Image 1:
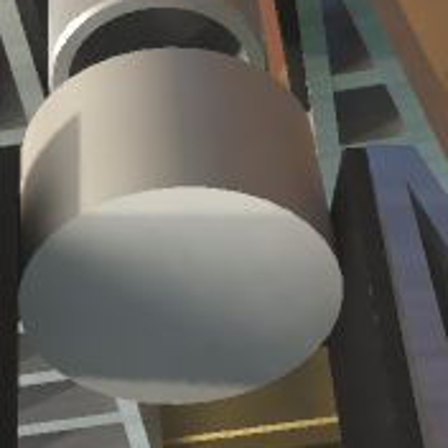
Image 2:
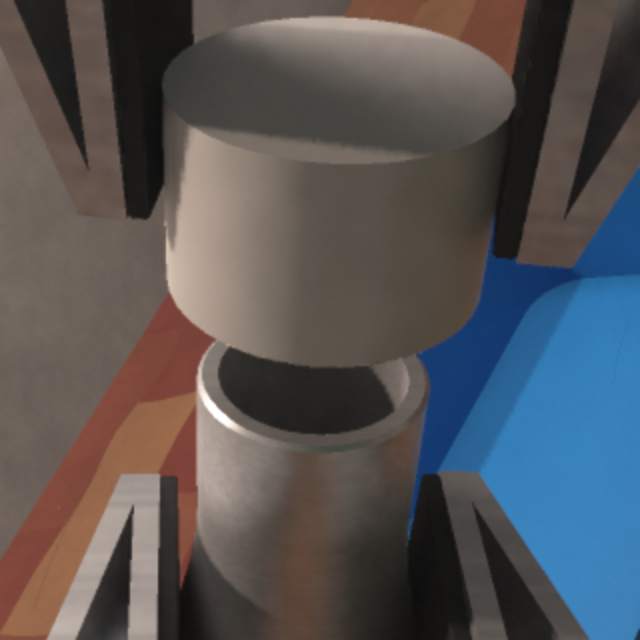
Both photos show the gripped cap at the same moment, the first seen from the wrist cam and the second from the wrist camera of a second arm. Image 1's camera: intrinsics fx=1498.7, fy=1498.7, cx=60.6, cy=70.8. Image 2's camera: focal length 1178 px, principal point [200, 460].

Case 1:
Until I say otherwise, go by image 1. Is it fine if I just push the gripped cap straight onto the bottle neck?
Yes. It's lined up and straight, so guide it straight on.
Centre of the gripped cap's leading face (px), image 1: [167, 158]
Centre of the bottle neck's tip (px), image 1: [158, 79]
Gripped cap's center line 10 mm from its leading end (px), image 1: [175, 254]
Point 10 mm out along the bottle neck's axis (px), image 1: [166, 164]
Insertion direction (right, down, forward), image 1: [-0.01, -0.64, 0.77]
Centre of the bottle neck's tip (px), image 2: [313, 373]
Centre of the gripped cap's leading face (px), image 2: [322, 277]
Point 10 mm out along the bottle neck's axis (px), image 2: [321, 262]
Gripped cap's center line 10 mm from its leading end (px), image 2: [332, 148]
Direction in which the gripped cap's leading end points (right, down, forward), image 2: [0.00, 0.75, 0.66]
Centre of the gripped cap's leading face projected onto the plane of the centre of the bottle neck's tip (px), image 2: [314, 376]
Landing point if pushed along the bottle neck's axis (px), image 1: [160, 82]
